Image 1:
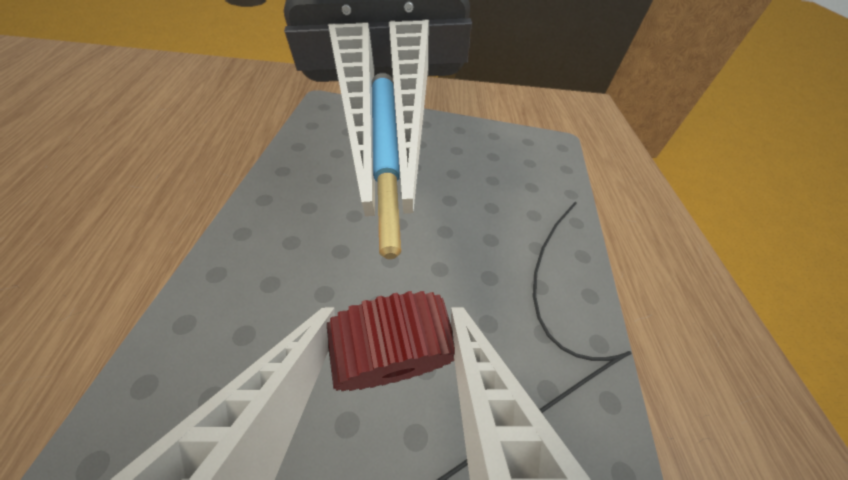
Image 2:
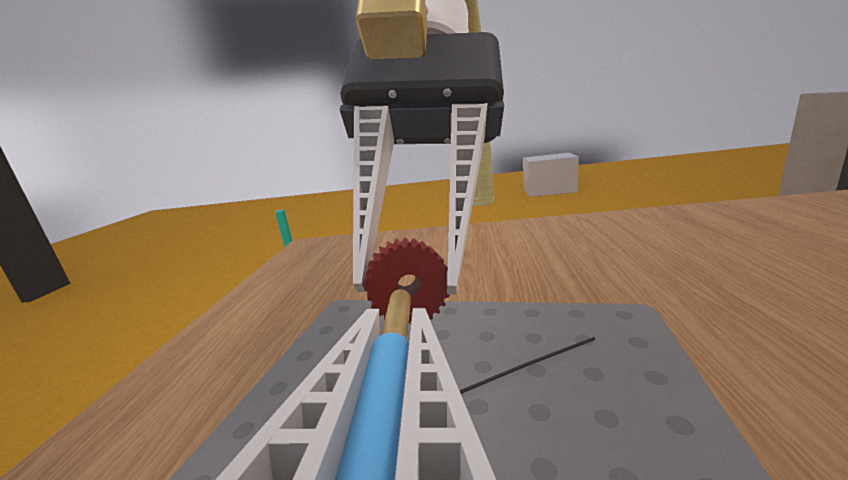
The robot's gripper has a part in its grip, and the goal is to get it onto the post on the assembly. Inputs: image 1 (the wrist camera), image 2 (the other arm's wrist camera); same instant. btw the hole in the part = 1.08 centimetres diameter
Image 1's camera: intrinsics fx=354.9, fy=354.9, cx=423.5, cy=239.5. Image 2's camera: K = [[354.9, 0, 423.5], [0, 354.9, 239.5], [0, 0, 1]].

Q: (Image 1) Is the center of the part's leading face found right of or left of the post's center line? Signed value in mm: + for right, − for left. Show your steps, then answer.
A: Leading end at (386, 315), post at (390, 256)
Gap along the axis ≈ 21.4 mm
Pushed straight on, it lands at (384, 261)
Its miss has a component of 5.9 px left
Scale that way ≈ 2.71 px/mm
Offset = 5.9 / 2.71 = 2.2 mm
Final answer: -2.2
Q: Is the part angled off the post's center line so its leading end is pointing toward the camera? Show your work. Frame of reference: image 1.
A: If it were straight, the part would be seen about 68° from end-on
It's seen about 73° from end-on
Its rear end leans 73 - 68 = 5° away from the camera, so its leading end points toward the camera
Final answer: Yes
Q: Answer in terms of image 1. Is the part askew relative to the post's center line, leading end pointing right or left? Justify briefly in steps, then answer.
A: Leading end at (386, 315)
10 mm back along its center line: (392, 344)
If it were straight, that would be at (387, 344)
The difference has a component of 5.1 px right
At about 3.07 px/mm, that's 5.1 / 3.07 = 1.7 mm
Its rear end leans asin(1.7 / 10) = 10° that way, so its leading end points left
Final answer: Left
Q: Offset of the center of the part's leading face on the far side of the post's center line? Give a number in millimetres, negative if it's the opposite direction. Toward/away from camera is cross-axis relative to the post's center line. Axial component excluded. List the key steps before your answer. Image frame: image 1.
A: Image 1: leading end at (386, 315), post at (390, 256)
Image 2: leading end at (409, 285), post at (400, 297)
Let g be the gap along the axis, d the offset away from image 1's camera, and s the offset to the right in image 1
s ≈ -2.2 mm
In image 1 it looks 20.1 mm out along the axis: 0.86 g + 0.51 d = 20.1
In image 2 it looks 5.9 mm out along the axis: 0.39 g - 0.89 d - 0.23 s = 5.9
Solving: g = 21.4 mm, d = 3.3 mm
Final answer: +3.3
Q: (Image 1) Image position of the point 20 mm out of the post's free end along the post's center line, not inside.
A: (392, 307)
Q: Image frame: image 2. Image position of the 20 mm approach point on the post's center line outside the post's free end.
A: (403, 280)
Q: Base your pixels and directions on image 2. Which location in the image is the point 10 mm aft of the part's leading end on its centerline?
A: (406, 280)
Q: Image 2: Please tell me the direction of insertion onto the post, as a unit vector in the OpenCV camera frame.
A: [0.00, 0.23, -0.97]
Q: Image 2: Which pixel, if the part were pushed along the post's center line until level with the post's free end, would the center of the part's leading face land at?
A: (406, 304)
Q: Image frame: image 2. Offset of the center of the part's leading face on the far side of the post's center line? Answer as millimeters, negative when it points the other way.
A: +2.8
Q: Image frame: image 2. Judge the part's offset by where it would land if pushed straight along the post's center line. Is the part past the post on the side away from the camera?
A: Yes
